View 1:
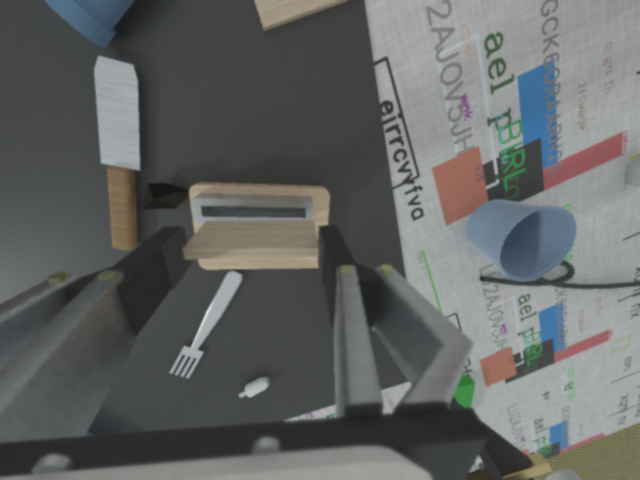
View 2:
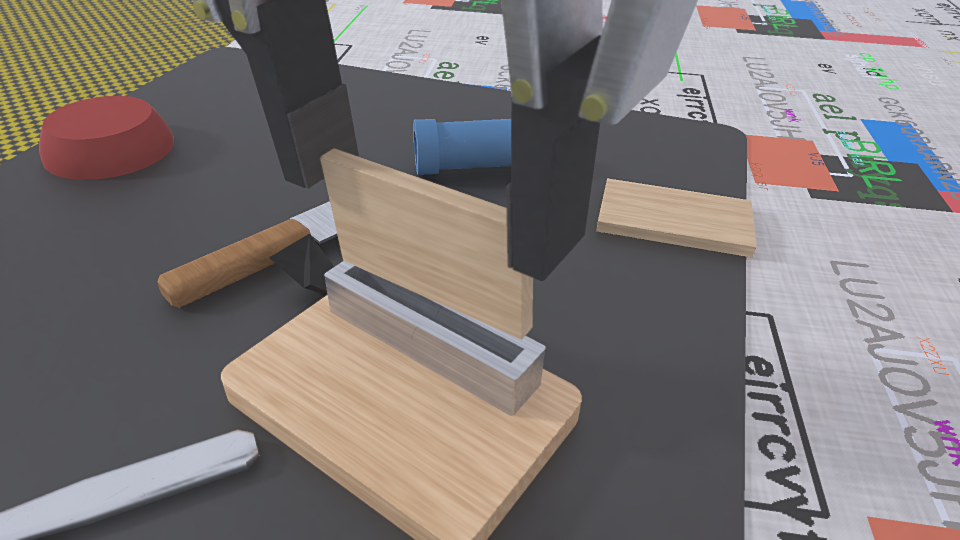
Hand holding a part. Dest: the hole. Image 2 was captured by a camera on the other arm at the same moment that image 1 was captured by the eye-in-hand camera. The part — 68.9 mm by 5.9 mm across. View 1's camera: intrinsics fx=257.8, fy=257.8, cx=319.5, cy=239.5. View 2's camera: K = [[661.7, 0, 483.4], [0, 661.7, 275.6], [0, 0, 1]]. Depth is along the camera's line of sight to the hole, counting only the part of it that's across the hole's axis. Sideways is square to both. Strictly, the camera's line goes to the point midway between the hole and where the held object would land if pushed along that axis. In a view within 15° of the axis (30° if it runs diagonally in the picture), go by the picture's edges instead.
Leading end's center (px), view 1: (261, 224)
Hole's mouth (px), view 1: (255, 212)
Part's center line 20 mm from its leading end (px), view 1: (257, 237)
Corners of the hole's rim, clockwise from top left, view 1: (200, 205), (306, 207), (305, 218), (201, 216)
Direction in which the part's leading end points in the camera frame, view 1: [-0.09, -0.44, 0.89]
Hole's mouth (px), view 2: (428, 308)
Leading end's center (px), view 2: (431, 292)
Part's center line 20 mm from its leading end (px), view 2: (425, 241)
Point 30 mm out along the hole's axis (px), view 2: (426, 234)
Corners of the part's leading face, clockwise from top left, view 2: (343, 260), (355, 251), (532, 327), (521, 340)
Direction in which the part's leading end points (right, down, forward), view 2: [0.04, 0.76, 0.65]
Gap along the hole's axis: 12.8 mm
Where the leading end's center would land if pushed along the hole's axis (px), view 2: (432, 322)
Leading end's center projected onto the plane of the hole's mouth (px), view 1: (262, 218)

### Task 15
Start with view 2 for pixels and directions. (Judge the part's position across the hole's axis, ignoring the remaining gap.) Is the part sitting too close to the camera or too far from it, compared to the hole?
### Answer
Too close

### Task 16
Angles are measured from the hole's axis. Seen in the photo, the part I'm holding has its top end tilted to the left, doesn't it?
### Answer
Yes

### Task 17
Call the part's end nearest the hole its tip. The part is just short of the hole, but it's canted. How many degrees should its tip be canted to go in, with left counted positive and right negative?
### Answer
+4°

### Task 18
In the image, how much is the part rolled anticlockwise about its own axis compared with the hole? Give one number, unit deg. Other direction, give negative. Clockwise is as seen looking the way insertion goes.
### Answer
2

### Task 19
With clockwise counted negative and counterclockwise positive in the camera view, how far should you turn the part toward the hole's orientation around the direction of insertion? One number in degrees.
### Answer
-2°

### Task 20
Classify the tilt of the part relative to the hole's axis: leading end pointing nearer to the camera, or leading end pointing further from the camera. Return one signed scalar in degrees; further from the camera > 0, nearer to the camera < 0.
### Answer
1

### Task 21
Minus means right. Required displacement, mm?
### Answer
1.1 mm

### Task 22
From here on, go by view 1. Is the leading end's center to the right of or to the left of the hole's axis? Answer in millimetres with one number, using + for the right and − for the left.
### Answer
6.1
